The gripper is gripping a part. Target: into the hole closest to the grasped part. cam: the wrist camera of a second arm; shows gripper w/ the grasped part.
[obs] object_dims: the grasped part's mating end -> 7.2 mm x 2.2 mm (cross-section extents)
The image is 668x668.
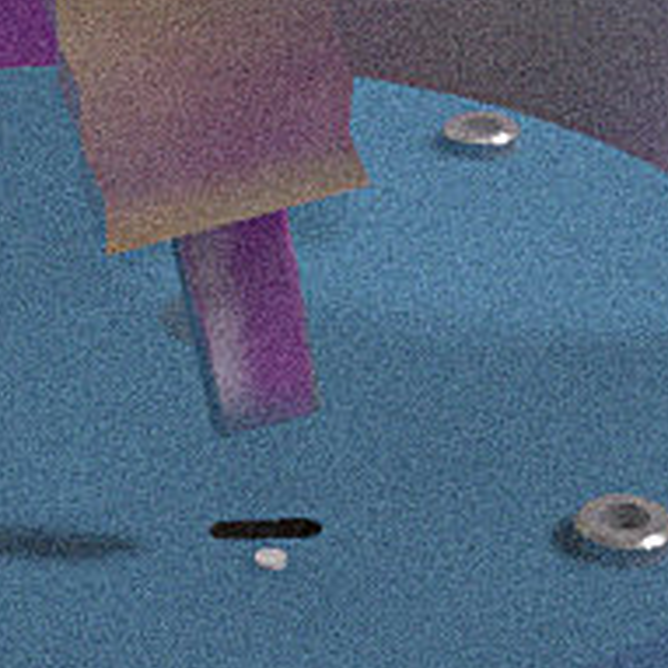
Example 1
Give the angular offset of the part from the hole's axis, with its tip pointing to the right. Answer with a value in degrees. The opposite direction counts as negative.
11

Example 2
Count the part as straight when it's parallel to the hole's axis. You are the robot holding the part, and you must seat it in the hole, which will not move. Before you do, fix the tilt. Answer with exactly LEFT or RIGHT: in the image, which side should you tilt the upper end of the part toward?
RIGHT

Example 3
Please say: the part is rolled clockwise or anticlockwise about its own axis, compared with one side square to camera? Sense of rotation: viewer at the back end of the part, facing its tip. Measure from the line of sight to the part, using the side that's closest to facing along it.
Anticlockwise

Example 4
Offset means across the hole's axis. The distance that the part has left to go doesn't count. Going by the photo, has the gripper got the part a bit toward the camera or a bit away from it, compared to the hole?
A bit toward the camera, 4.9 mm.

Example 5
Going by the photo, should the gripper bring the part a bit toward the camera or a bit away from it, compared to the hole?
A bit away from the camera, 4.9 mm.

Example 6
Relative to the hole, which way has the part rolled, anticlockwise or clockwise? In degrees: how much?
Anticlockwise, 7 degrees

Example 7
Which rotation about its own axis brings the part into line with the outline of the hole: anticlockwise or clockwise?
Clockwise

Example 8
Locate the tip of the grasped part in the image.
(267, 418)

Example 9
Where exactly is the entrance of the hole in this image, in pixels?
(265, 529)

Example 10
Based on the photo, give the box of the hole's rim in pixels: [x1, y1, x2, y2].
[208, 517, 322, 540]

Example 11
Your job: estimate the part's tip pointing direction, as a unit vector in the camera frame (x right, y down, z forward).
[0.24, 0.81, 0.53]

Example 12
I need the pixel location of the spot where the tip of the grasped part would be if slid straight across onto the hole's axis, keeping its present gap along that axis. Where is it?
(268, 380)

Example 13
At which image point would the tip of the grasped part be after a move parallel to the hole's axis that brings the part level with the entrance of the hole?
(265, 568)

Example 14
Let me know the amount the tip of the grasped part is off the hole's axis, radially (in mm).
4.9 mm
